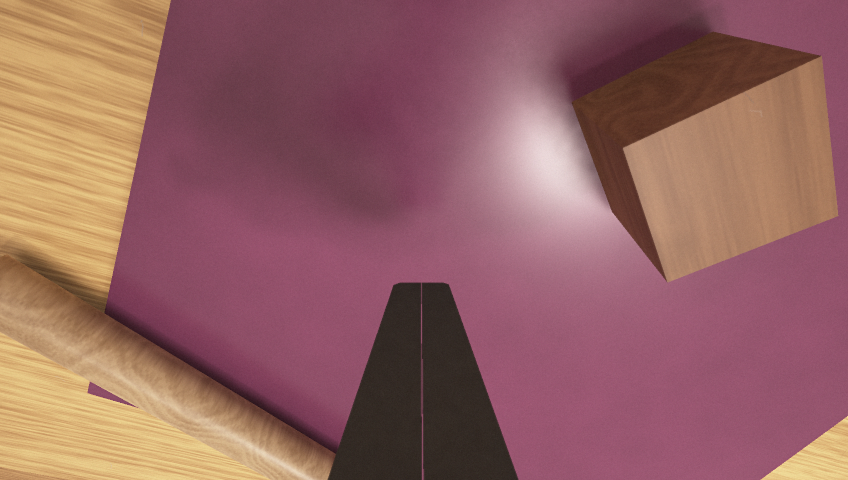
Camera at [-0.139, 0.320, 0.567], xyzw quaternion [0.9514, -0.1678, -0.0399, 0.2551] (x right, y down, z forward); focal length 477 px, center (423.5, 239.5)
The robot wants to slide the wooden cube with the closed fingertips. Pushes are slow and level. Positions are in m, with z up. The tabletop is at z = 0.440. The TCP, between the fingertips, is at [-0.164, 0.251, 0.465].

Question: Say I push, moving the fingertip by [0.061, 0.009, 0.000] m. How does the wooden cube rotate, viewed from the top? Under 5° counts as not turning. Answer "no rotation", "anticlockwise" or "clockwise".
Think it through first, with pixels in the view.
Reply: The push goes from [421, 288] to [656, 184].
In the view, it goes mostly right.
The center of mass is at [690, 153]. Projected to the push's height, it's at [706, 163].
The push's line passes through the center of mass.
Pushing right, through the center of mass, slides it with almost no turn.
Answer: no rotation
